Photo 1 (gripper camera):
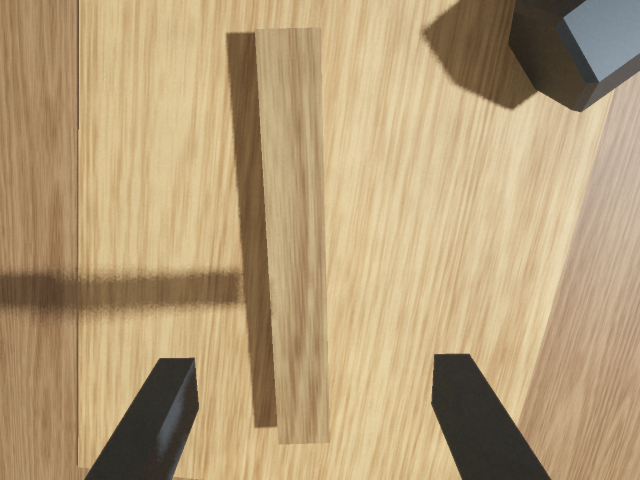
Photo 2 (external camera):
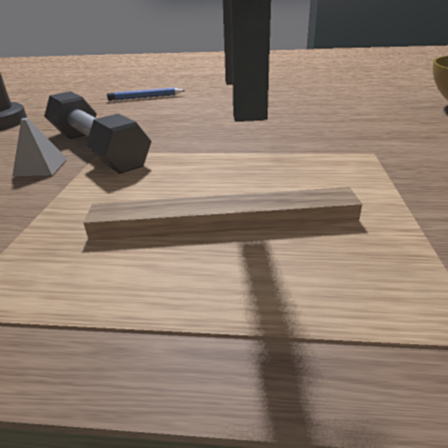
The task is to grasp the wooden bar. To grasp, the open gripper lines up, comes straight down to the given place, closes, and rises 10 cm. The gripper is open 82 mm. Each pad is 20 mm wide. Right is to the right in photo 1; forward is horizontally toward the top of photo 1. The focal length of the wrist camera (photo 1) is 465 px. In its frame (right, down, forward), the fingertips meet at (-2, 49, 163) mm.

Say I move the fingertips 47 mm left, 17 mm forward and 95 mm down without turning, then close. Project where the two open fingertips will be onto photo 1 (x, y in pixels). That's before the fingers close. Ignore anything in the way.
(148, 255) and (302, 253)

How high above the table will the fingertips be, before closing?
3 mm

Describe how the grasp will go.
A finger hits the wooden bar on the way in.
